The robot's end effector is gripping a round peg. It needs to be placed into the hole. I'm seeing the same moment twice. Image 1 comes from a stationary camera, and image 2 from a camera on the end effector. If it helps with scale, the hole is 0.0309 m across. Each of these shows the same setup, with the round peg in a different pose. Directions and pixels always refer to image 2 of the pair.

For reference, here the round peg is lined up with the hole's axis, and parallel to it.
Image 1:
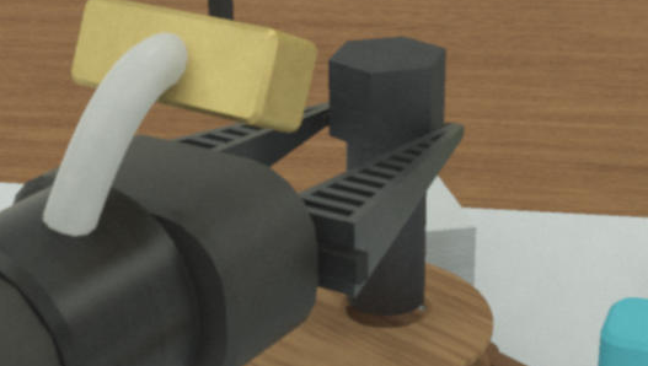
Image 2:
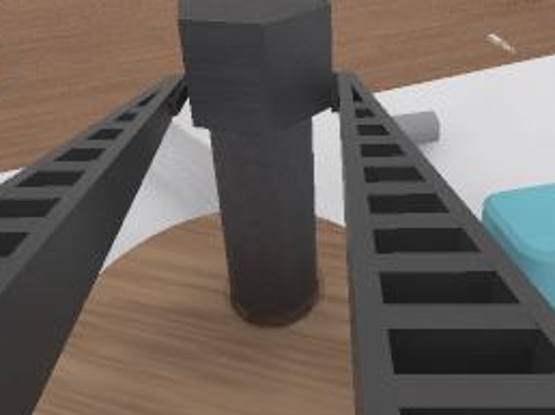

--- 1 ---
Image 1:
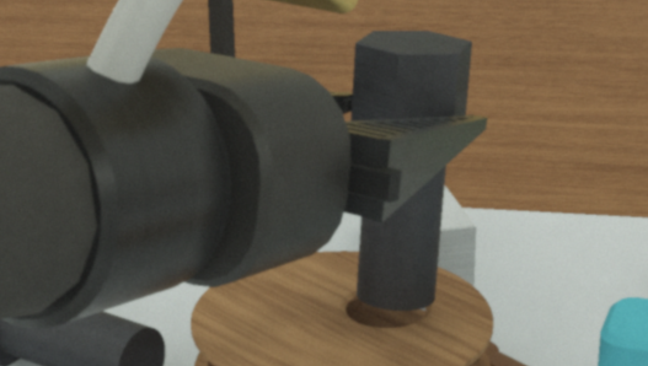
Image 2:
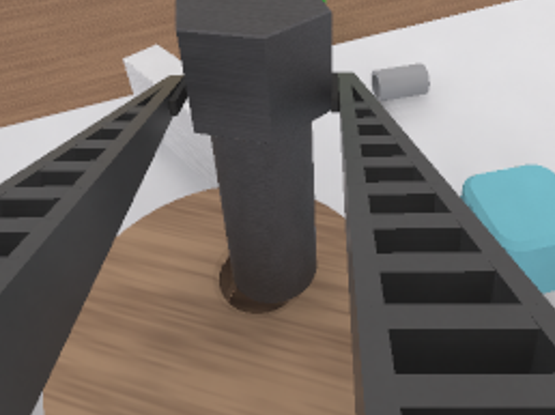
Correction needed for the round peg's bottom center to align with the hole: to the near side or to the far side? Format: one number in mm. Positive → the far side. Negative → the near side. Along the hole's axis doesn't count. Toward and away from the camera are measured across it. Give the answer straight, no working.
+3.8
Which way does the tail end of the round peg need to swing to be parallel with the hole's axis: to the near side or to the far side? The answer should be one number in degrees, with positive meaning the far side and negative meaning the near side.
-6
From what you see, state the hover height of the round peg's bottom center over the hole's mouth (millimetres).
7.3 mm

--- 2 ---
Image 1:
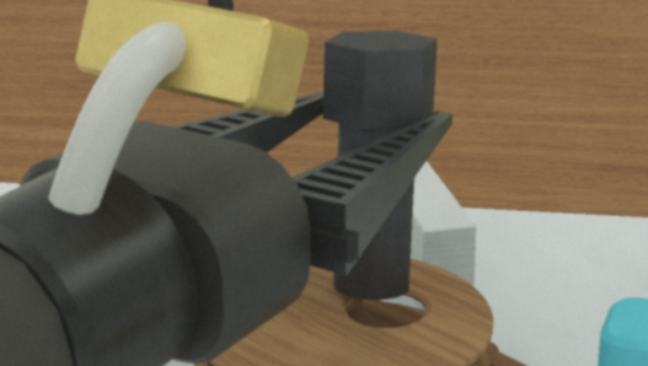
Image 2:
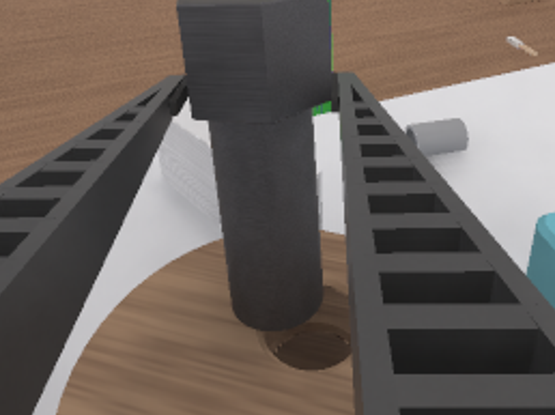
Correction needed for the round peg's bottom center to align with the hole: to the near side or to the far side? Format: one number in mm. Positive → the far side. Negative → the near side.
-9.2
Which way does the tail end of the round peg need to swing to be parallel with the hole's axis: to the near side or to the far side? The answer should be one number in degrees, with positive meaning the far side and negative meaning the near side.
-7
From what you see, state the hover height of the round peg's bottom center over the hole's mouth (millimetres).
2.0 mm
